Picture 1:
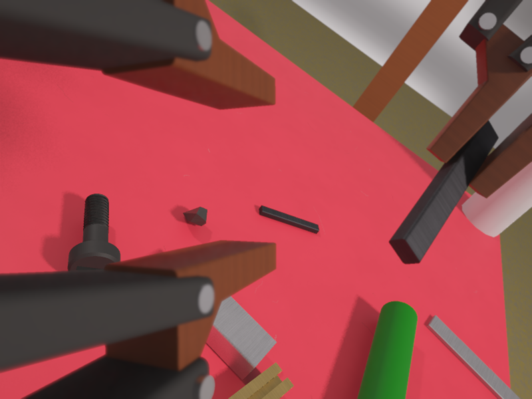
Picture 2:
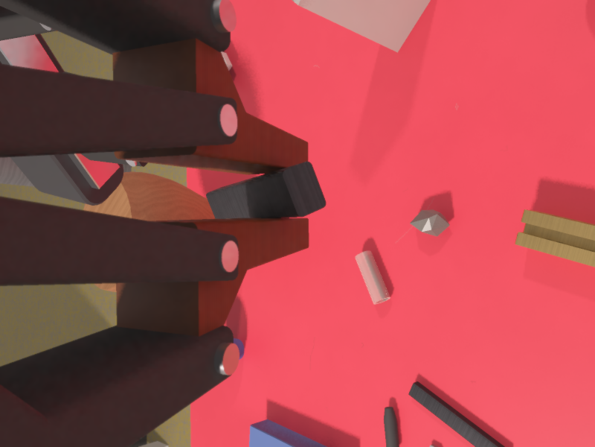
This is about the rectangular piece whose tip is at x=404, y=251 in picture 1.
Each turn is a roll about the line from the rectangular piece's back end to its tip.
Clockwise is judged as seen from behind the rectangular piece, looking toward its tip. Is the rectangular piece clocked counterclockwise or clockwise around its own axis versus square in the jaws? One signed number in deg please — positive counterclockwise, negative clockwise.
22
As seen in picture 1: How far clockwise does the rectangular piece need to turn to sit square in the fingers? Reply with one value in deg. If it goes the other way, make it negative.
-22
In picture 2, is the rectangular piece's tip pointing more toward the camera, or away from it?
away
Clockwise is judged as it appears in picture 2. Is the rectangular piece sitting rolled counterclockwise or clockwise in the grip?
counterclockwise
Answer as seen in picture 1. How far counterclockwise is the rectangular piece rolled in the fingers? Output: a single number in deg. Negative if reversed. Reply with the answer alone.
-22
